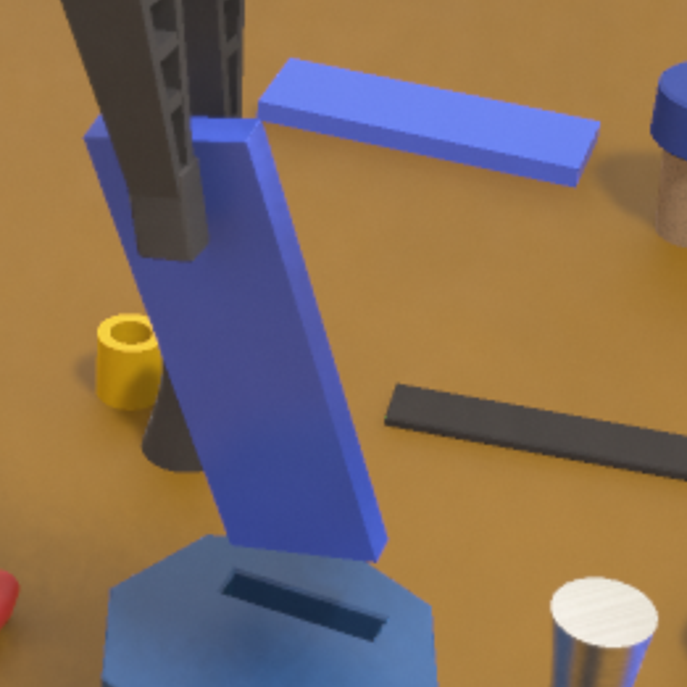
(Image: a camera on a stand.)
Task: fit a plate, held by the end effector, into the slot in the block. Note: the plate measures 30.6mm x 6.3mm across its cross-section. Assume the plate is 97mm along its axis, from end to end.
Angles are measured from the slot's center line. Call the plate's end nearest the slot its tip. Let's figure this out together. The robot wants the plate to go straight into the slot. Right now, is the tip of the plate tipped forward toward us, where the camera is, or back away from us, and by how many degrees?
Back away from us, 6.5 degrees.
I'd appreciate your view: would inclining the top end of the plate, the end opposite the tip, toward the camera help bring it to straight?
No
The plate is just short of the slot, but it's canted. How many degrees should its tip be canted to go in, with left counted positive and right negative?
+17.3°
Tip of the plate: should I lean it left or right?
Left.
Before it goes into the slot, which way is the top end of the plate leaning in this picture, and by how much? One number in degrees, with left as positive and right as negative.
17.3°
